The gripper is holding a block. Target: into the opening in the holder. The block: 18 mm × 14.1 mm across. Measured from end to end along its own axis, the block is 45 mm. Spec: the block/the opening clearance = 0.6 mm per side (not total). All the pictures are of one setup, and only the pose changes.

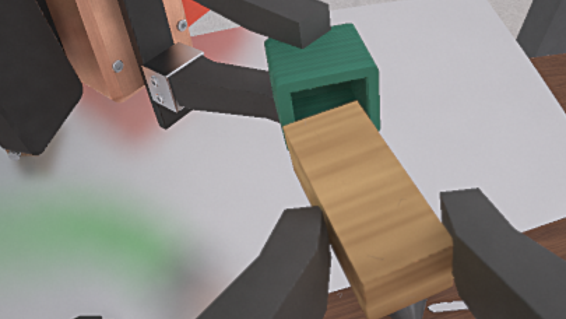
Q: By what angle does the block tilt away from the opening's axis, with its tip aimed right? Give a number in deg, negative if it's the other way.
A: -7
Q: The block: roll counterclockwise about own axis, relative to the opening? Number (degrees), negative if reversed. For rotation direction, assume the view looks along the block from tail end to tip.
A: 3
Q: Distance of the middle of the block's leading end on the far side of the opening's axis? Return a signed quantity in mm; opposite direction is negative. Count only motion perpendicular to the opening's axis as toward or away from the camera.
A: -3
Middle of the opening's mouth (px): (331,110)
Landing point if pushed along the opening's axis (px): (313,106)
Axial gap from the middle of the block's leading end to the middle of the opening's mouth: 12 mm

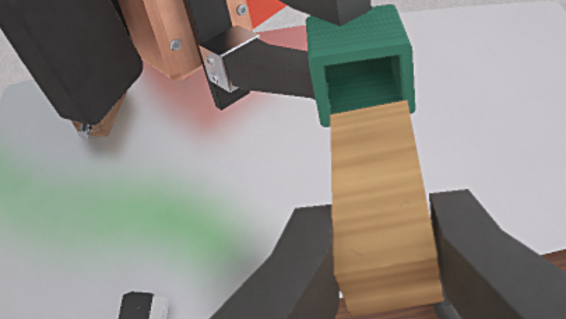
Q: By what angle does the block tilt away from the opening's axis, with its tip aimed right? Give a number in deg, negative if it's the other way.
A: 4
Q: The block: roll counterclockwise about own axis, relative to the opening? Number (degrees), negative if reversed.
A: 6
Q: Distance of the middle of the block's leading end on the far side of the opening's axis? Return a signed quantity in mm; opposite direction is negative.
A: 3
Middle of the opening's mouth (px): (364,86)
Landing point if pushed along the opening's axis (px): (366,95)
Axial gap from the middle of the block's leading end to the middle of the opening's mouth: 15 mm

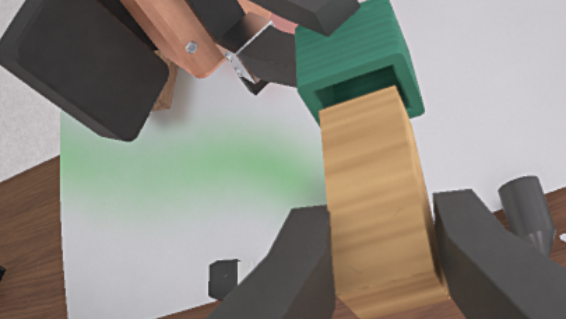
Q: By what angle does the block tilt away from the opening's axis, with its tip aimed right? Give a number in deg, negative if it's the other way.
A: 0
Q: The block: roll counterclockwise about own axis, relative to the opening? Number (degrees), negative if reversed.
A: 0
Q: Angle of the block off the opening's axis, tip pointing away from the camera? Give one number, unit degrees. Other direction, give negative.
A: 0
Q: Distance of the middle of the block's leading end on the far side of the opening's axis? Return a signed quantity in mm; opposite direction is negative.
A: 0
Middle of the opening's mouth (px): (363,101)
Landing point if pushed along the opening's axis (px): (364,100)
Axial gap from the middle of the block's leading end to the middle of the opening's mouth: 6 mm

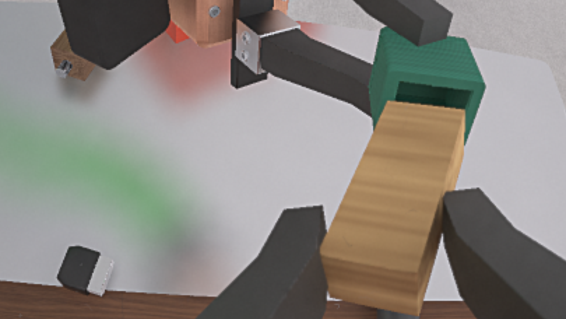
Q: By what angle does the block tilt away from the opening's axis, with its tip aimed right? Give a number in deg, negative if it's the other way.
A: 21
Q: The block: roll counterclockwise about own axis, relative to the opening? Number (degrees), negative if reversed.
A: 15
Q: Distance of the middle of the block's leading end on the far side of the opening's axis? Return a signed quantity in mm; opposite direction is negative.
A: -5
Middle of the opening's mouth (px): (429,111)
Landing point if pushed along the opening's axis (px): (419,96)
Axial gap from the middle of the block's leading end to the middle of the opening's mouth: 13 mm

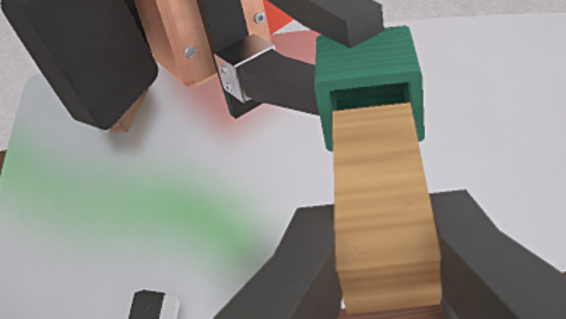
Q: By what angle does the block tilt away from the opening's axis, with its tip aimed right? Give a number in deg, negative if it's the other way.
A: 0
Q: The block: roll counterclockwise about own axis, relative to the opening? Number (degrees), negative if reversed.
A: 0
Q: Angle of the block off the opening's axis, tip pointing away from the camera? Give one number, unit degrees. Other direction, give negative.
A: 0
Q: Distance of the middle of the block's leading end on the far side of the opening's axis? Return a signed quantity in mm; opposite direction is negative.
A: 0
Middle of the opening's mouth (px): (372,113)
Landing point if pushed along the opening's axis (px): (372,113)
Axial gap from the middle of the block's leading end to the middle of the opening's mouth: 7 mm

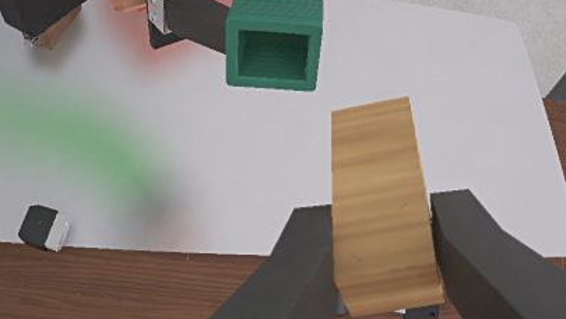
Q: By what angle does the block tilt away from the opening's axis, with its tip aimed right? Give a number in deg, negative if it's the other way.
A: 0
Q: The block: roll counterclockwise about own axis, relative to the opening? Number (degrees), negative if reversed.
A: 21
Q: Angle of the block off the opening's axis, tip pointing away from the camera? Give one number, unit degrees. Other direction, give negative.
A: 0
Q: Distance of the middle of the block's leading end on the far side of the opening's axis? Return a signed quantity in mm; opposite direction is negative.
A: 0
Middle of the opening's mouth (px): (272,57)
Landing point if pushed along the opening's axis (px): (369,59)
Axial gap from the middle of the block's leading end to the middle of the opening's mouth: 28 mm

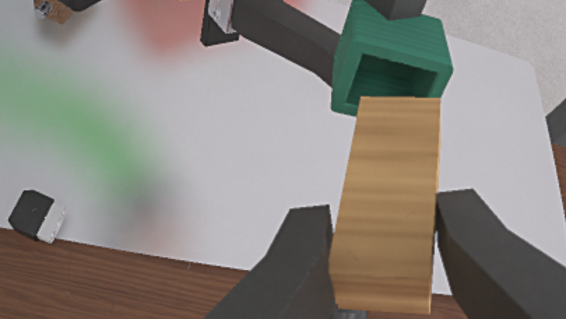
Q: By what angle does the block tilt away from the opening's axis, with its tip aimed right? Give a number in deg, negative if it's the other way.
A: 8
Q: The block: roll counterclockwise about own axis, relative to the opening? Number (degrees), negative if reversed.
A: 22
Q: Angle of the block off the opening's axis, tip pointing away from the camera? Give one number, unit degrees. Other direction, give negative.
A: -5
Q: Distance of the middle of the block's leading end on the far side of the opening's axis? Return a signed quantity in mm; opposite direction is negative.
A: 1
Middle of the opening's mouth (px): (390,89)
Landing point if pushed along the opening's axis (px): (399,91)
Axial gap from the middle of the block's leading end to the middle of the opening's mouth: 11 mm

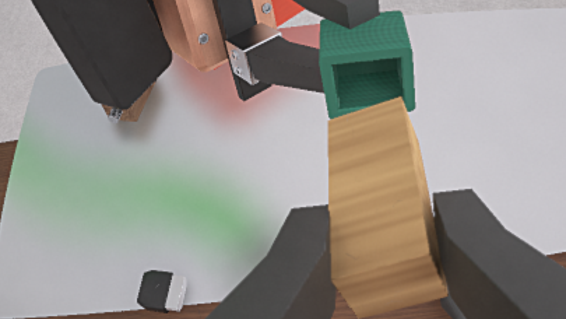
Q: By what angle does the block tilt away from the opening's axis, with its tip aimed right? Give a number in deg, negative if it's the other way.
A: 0
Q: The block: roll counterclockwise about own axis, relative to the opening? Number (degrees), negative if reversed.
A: 14
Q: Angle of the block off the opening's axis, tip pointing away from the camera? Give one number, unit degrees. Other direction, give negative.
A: 0
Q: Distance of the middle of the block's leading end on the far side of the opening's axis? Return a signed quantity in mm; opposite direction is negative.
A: -5
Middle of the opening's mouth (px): (369,85)
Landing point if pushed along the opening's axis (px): (367,68)
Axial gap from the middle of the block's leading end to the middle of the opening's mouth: 28 mm
